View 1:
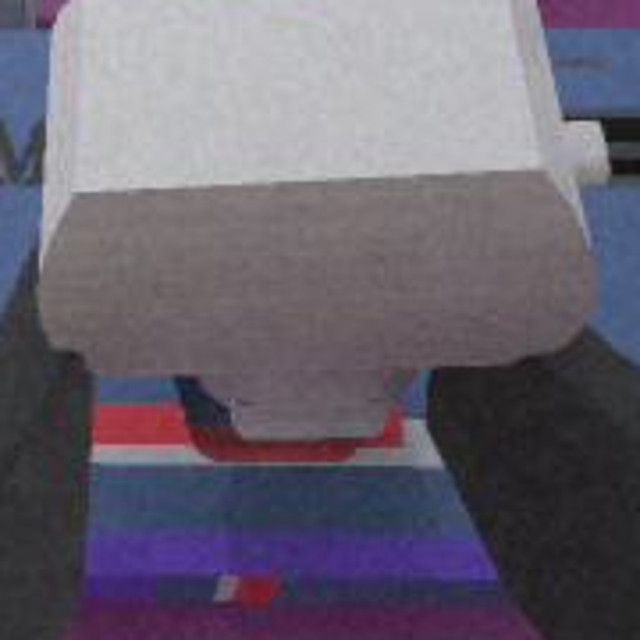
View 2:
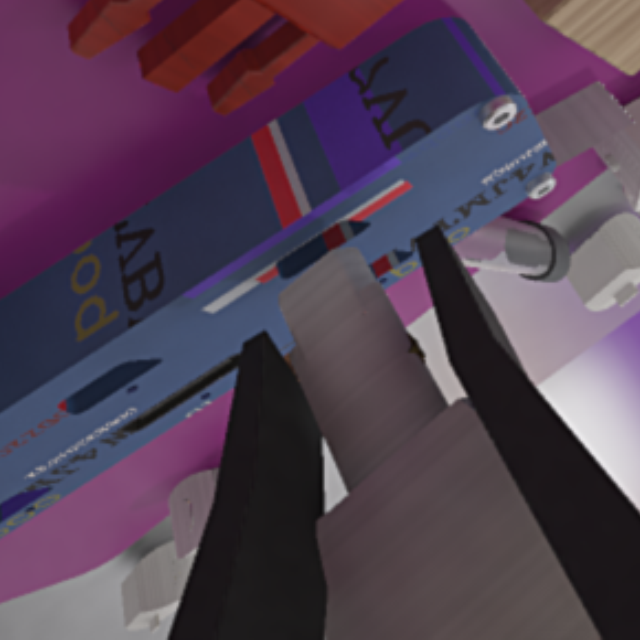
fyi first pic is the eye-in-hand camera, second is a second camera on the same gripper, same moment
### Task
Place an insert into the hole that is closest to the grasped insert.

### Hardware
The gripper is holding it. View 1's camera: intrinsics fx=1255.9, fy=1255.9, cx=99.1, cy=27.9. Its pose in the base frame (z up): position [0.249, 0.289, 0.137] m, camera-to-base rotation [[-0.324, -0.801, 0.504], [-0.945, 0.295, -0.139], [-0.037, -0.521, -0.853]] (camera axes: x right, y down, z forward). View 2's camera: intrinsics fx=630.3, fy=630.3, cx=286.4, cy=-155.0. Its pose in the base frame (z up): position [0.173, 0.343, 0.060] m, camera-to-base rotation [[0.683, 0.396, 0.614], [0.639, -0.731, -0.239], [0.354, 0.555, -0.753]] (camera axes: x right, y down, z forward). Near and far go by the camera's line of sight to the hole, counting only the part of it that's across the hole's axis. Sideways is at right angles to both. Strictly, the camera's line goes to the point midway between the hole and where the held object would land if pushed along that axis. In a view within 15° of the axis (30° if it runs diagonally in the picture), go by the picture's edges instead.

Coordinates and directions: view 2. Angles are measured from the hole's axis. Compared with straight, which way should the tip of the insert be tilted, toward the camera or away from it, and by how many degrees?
Away from the camera, 2°
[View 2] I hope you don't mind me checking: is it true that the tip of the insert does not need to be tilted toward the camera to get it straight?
Yes
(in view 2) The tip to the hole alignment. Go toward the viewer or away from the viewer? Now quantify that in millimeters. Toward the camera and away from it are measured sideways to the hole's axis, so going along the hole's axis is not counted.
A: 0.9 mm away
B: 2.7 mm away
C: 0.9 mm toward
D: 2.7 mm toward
C
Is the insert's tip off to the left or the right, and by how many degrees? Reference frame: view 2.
The left, 7°
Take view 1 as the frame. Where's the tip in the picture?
x=307, y=396
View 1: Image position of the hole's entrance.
x=273, y=405
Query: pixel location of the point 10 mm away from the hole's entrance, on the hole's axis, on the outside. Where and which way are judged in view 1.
x=283, y=375
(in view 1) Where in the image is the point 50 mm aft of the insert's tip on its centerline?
x=296, y=115
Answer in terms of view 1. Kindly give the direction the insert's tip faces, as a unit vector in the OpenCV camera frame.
[0.15, 0.57, 0.81]
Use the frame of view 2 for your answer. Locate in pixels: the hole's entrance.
x=319, y=247
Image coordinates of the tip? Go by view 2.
x=313, y=274
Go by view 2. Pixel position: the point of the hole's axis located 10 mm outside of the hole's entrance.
x=342, y=309
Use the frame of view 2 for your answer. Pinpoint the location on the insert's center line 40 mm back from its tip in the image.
x=466, y=585
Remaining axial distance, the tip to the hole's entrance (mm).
3.1 mm
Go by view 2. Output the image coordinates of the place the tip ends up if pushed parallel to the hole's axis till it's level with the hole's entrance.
x=306, y=256
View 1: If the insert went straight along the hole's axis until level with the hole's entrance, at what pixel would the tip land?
x=303, y=405
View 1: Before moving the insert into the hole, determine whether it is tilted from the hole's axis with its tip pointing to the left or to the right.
right
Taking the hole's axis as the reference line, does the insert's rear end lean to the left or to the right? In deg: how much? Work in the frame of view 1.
left, 7 deg
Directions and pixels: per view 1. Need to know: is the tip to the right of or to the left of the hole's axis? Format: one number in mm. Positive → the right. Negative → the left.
+2.6
